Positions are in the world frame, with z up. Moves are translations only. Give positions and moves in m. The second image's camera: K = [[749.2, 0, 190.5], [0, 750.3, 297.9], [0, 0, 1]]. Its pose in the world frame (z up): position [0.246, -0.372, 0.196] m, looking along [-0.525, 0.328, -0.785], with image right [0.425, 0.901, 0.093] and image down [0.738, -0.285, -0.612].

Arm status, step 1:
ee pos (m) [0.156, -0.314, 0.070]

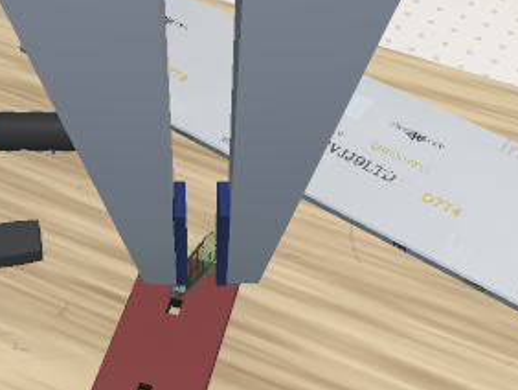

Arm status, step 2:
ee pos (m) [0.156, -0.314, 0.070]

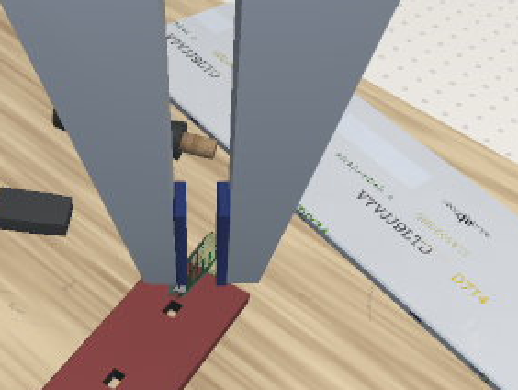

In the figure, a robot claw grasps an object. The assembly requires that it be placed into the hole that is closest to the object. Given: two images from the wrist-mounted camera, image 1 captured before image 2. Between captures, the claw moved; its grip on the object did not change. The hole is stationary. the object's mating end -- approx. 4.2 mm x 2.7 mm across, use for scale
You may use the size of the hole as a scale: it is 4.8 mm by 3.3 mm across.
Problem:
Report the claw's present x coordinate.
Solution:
0.156
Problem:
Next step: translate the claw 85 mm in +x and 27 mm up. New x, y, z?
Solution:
[0.241, -0.314, 0.097]
